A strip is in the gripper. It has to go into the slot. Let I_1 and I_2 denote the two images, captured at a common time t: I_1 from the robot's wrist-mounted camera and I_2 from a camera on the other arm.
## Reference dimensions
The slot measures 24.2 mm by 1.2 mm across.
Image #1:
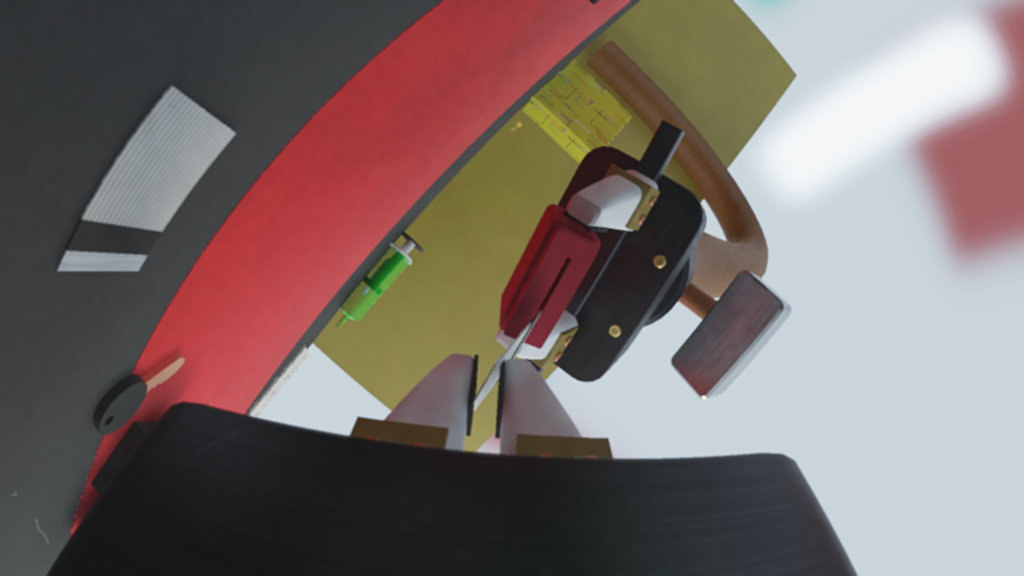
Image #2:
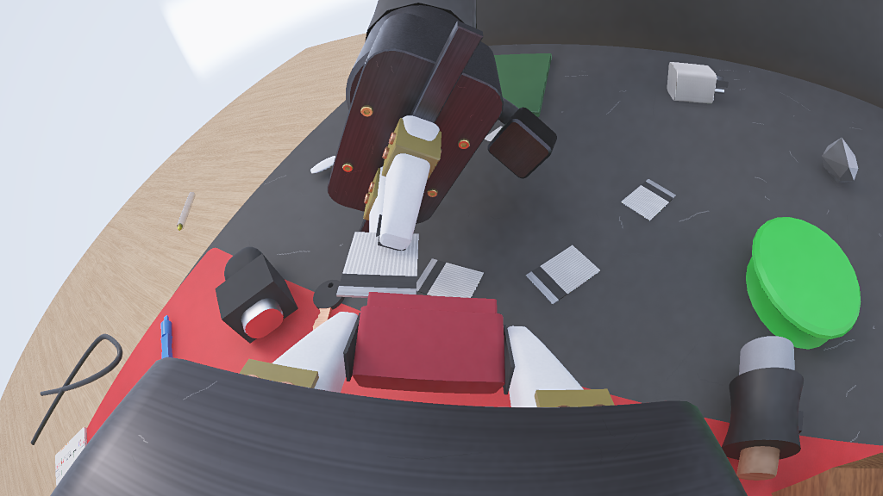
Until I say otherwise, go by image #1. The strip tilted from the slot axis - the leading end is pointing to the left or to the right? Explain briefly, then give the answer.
Leading end at (522, 341)
30 mm back along its center line: (482, 391)
If it were straight, that would be at (524, 408)
The difference has a component of 40.4 px to the left
At about 4.22 px/mm, that's 40.4 / 4.22 = 9.6 mm
Its rear end leans asin(9.6 / 30) = 19° that way, so its leading end points to the right
Answer: right

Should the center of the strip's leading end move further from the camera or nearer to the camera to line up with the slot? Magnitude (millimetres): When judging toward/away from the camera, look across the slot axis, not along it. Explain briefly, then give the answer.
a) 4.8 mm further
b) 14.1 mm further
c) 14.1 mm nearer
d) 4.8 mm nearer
Image #1: leading end at (522, 341), slot at (549, 293)
Image #2: leading end at (375, 297), slot at (432, 305)
Let g be the gap along the axis, d the offset away from image #1's camera, and s the offset to the right in image #1
s ≈ -8.8 mm
In image #1 it looks 12.7 mm out along the axis: 0.44 g + 0.89 d + 0.07 s = 12.7
In image #2 it looks 1.5 mm out along the axis: 0.91 g + 0.22 d + 0.36 s = 1.5
Solving: g = 1.7 mm, d = 14.1 mm
Answer: c

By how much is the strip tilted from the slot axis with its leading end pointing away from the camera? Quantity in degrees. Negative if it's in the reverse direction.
+9

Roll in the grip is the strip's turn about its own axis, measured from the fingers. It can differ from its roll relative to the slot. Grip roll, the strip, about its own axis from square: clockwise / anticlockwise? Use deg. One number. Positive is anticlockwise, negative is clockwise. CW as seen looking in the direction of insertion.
-21

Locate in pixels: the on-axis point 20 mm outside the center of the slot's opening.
(555, 330)

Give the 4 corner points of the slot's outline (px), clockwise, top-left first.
(567, 257), (571, 258), (532, 327), (528, 326)

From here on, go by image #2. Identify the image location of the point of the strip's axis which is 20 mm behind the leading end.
(382, 256)

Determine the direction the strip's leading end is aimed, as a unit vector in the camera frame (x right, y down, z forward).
[0.02, 0.59, -0.81]

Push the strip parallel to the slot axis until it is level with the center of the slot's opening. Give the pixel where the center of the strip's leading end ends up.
(375, 302)

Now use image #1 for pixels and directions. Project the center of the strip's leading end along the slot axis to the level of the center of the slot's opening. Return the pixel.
(522, 338)

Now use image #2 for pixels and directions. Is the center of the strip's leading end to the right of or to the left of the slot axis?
left

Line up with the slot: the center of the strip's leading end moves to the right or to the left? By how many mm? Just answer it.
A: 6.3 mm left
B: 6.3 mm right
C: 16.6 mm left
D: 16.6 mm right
D

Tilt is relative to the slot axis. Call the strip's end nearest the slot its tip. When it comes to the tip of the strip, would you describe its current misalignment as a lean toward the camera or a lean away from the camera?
Toward
